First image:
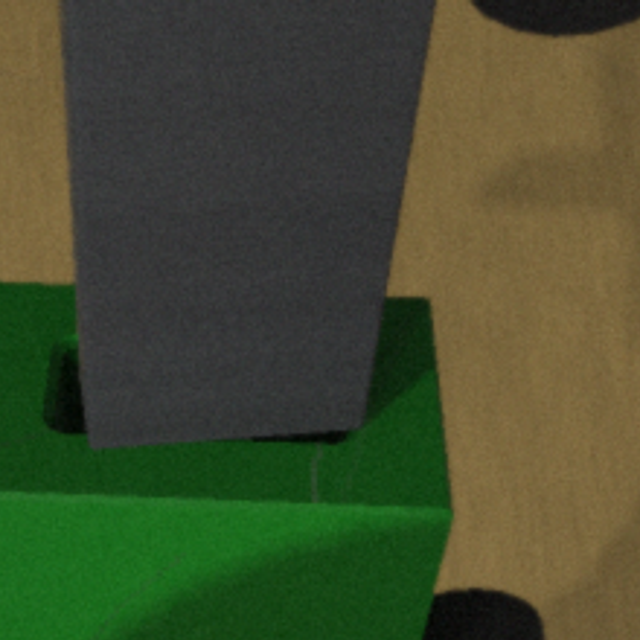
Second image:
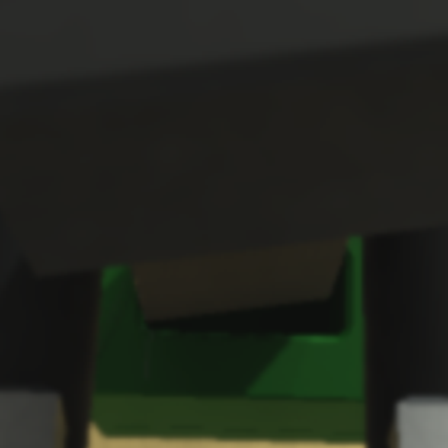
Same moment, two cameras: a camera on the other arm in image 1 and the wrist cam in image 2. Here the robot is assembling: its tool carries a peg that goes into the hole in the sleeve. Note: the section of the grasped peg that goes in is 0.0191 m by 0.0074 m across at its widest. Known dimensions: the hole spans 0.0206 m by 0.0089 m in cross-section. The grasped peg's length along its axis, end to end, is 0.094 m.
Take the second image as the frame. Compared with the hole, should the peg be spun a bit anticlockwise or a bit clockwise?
clockwise
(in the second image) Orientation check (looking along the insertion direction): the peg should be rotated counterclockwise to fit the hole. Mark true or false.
False
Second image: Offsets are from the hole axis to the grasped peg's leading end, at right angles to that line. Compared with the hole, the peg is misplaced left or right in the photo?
Left
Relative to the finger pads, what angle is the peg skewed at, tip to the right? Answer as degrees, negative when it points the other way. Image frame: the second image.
0
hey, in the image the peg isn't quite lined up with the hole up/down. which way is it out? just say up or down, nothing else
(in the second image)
up
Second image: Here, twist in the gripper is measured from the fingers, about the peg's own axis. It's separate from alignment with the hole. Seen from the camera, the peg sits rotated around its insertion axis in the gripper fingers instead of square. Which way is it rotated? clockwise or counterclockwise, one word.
counterclockwise
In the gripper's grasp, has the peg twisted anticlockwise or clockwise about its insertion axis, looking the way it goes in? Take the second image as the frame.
Anticlockwise
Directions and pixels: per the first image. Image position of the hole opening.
(202, 387)
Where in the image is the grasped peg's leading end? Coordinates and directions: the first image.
(220, 401)
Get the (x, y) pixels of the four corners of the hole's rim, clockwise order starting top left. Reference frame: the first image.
(62, 339), (346, 350), (350, 437), (51, 426)
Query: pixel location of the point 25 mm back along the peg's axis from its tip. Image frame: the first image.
(239, 57)
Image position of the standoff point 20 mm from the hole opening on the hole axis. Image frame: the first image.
(212, 127)
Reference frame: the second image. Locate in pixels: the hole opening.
(245, 289)
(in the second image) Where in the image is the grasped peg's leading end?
(233, 274)
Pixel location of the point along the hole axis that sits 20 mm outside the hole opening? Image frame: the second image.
(249, 242)
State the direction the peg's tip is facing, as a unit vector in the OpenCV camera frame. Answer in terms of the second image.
[-0.03, 0.25, 0.97]
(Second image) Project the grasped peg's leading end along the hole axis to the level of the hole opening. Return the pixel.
(233, 274)
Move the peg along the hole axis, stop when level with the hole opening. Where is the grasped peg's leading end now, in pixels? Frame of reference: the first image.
(220, 402)
